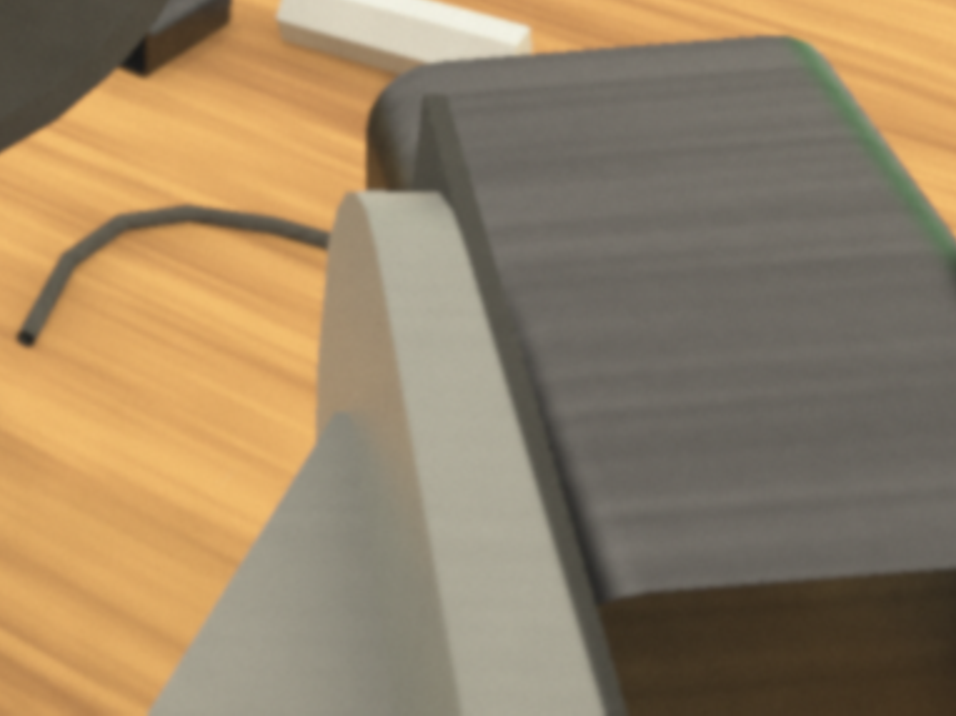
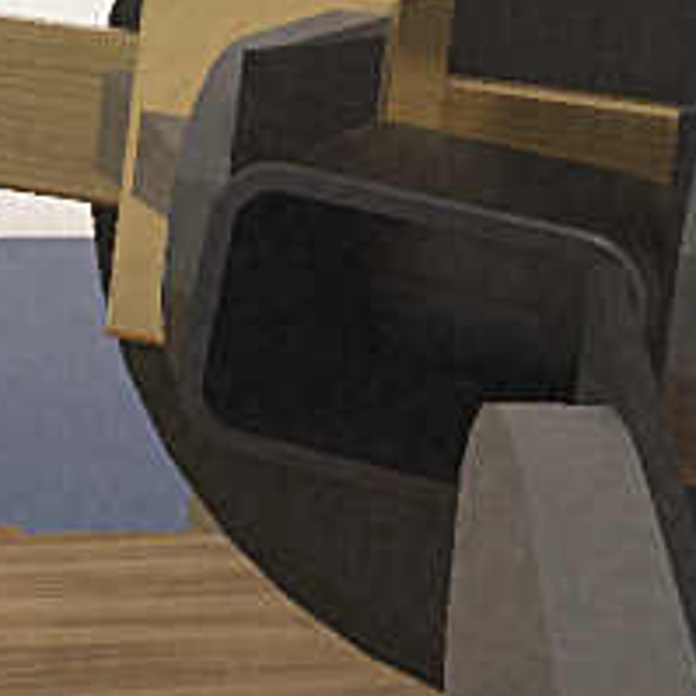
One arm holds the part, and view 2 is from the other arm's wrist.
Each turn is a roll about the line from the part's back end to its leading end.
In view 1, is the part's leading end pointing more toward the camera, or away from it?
Away

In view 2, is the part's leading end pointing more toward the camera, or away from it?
Toward

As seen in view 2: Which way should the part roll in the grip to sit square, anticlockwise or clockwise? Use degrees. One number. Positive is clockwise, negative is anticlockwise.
-5
